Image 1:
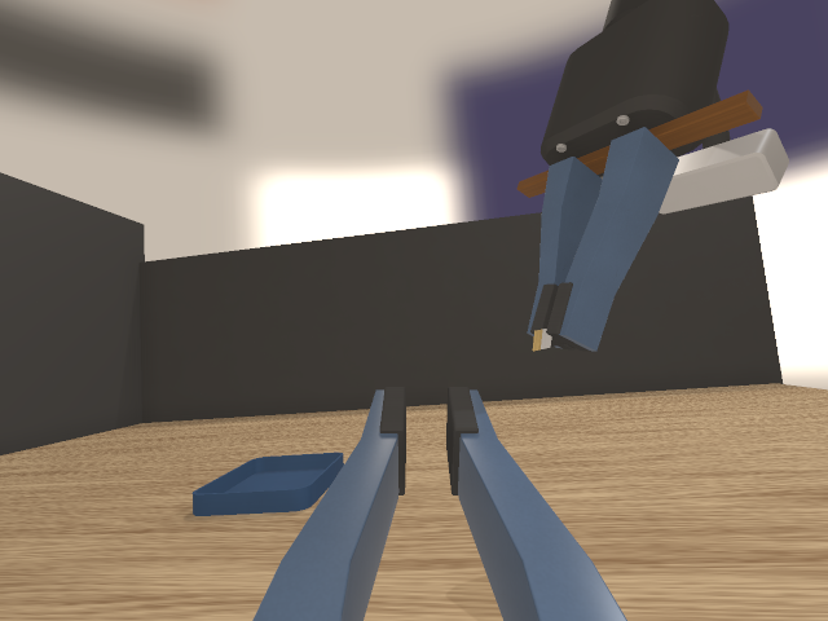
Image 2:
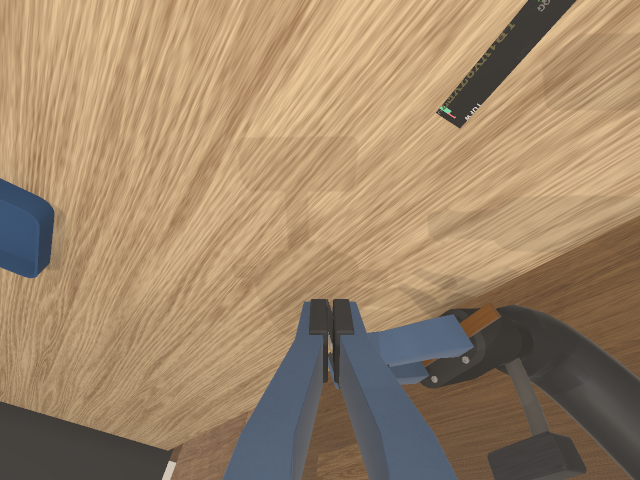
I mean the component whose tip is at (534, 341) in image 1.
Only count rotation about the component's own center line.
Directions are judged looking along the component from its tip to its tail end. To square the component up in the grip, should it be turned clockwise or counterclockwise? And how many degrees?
Counterclockwise, 15°
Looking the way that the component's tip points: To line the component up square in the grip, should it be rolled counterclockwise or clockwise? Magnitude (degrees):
Clockwise, 15°
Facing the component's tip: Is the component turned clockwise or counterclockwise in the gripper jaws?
Clockwise
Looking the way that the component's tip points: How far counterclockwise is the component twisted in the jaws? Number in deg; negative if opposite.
15
